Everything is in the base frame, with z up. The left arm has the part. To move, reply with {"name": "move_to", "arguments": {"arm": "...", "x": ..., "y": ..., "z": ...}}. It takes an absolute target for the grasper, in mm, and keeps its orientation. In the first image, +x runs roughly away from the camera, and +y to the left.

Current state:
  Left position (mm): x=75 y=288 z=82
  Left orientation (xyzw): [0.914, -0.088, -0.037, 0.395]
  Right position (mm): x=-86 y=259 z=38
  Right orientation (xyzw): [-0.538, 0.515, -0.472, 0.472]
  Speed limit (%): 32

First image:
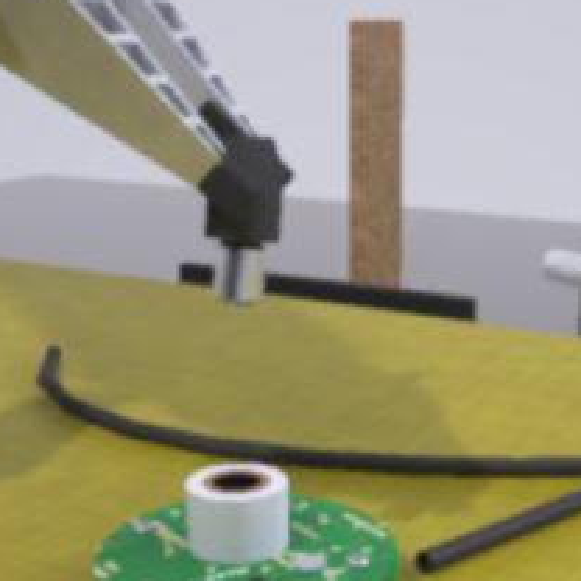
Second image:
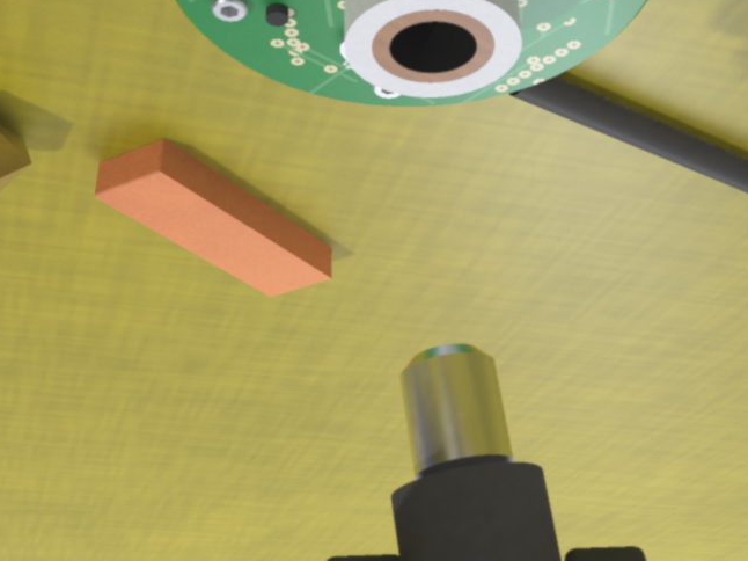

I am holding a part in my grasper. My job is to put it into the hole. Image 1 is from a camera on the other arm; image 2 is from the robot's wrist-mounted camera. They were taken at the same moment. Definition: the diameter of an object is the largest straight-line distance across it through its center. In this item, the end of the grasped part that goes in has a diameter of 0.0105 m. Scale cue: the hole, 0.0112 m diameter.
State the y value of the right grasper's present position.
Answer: 259
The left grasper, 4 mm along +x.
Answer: {"name": "move_to", "arguments": {"arm": "left", "x": 79, "y": 288, "z": 82}}
